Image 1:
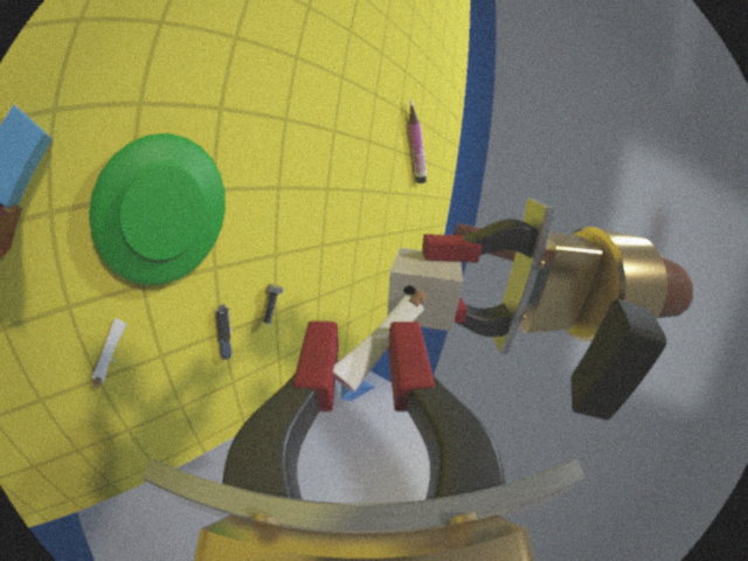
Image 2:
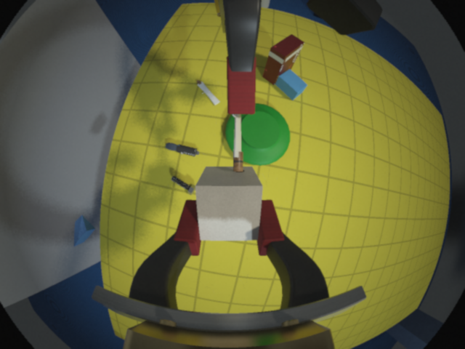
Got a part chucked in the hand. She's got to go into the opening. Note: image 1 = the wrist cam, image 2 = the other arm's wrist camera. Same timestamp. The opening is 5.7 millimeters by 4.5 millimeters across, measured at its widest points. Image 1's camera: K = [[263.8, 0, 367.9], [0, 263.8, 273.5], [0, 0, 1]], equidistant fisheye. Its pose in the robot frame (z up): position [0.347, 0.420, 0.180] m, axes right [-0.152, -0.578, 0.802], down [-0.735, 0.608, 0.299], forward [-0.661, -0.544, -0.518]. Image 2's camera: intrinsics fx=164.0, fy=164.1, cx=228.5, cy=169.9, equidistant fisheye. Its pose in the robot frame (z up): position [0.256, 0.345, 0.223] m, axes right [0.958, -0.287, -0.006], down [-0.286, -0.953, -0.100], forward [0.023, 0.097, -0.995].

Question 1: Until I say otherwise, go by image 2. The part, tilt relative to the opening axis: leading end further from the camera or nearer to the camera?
nearer
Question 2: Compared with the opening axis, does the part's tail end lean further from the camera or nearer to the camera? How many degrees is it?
further, 17.8°
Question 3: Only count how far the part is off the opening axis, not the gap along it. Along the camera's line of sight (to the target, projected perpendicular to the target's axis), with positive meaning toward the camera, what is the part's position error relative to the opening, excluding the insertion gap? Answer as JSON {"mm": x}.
{"mm": 5.0}
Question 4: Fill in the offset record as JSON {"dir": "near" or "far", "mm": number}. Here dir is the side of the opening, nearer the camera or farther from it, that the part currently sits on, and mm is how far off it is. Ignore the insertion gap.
{"dir": "near", "mm": 5.0}
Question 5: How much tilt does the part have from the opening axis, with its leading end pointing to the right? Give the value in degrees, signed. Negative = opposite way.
0.1
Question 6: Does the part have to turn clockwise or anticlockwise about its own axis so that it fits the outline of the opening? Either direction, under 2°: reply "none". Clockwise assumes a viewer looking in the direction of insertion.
anticlockwise
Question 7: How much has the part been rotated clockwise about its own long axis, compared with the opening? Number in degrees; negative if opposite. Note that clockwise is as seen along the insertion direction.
19.7
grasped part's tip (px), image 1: [420, 295]
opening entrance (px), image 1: [409, 291]
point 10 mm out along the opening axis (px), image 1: [406, 303]
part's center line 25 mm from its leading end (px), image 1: [393, 325]
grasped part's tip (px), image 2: [237, 171]
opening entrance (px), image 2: [238, 170]
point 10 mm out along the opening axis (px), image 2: [239, 151]
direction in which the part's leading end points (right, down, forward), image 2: [-0.02, 1.00, -0.04]
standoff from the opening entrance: 0.9 mm
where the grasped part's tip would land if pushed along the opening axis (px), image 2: [237, 173]
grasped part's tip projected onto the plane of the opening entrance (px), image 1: [420, 294]
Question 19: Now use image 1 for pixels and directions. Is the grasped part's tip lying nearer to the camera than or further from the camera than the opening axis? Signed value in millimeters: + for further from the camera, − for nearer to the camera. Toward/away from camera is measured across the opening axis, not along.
0.6
